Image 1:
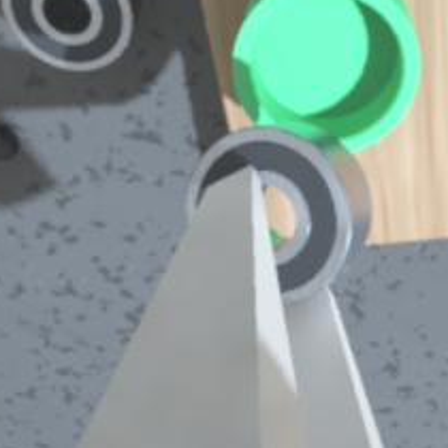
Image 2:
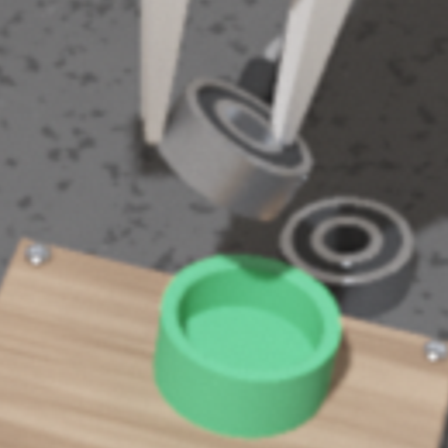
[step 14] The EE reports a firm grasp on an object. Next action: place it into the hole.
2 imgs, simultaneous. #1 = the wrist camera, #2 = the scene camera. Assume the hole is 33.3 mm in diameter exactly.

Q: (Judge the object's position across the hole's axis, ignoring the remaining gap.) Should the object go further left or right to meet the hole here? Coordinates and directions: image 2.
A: right

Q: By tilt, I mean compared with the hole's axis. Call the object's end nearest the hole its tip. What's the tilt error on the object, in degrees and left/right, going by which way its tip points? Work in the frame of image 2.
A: 24° left

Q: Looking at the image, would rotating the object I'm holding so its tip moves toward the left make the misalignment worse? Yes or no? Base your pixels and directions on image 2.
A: Yes

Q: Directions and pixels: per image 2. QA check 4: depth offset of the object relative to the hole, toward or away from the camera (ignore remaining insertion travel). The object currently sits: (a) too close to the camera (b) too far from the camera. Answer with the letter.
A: b

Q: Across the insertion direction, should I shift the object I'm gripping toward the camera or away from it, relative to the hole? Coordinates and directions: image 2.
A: I should shift it toward the camera.

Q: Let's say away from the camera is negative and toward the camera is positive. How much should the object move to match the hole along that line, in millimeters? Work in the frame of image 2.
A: +9.3 mm

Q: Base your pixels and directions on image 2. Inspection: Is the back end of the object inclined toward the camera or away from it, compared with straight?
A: The back end is inclined 16° away from the camera.
